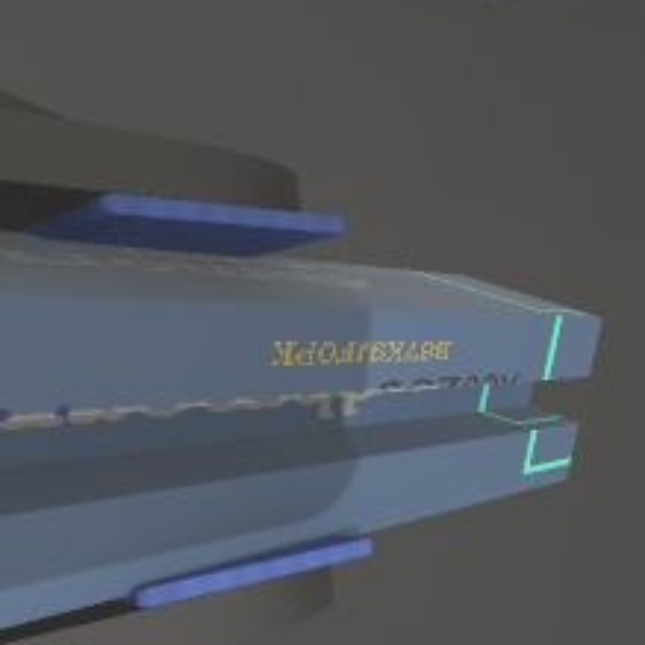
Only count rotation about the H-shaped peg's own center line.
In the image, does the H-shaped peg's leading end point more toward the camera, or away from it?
away

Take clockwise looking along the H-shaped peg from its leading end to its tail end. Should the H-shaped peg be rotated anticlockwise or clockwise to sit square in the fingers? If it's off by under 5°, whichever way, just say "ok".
clockwise

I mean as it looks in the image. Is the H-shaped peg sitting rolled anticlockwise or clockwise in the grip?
clockwise

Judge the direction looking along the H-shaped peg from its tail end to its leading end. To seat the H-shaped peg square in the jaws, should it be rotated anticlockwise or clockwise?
anticlockwise
